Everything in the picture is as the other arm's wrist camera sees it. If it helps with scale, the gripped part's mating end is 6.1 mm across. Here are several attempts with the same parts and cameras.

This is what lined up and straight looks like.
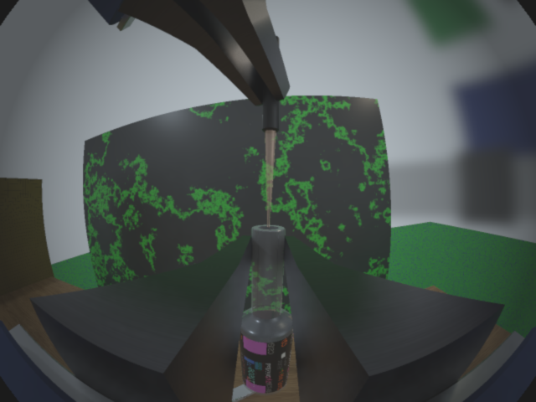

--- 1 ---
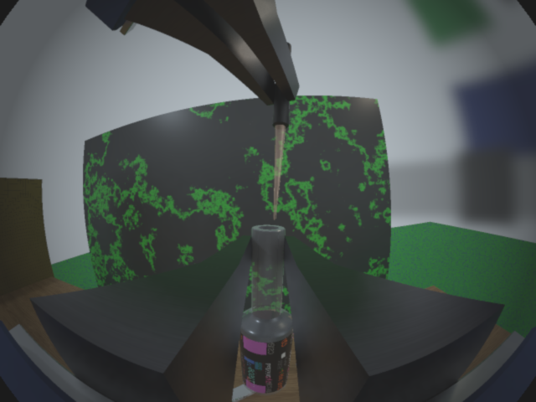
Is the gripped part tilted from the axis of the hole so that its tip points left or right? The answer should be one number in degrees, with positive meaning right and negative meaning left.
-3
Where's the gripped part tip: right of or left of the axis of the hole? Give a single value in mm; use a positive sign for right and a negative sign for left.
3.1
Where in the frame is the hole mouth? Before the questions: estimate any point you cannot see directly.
(268,227)
